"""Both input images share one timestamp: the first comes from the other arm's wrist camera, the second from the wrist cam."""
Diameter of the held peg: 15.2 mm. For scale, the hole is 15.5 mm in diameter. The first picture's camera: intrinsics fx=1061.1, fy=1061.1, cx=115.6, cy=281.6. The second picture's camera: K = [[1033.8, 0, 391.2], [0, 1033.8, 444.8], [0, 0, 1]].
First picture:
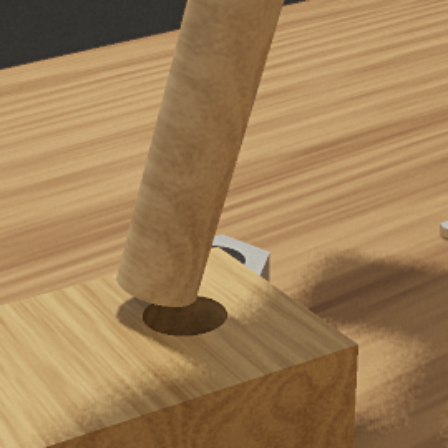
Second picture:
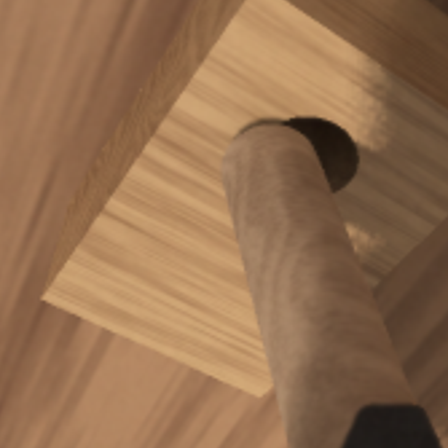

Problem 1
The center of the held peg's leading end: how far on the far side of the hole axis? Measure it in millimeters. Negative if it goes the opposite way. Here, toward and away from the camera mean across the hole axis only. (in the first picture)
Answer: 3.3
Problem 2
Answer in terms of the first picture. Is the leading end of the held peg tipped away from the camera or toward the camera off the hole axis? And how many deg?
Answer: toward, 3°
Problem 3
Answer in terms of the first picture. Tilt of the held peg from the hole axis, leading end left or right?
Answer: left
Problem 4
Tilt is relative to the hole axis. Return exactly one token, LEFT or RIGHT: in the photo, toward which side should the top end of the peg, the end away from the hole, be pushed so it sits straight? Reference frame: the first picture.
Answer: LEFT
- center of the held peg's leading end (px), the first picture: [156, 286]
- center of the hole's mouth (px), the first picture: [184, 314]
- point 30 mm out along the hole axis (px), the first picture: [179, 159]
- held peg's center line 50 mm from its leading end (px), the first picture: [230, 17]
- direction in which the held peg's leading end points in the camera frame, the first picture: [-0.23, 0.88, 0.41]
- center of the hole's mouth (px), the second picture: [309, 158]
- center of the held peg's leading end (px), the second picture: [270, 170]
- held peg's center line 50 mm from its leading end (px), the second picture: [334, 369]
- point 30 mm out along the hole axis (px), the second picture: [299, 292]
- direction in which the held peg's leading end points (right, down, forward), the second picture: [-0.24, -0.67, 0.71]
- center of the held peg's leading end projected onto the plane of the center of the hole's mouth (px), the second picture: [272, 153]
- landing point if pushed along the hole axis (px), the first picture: [157, 307]
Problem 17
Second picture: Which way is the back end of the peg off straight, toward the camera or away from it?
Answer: Toward the camera, by 12°.
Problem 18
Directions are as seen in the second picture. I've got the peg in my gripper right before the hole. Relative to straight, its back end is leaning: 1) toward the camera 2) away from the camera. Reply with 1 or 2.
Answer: 1
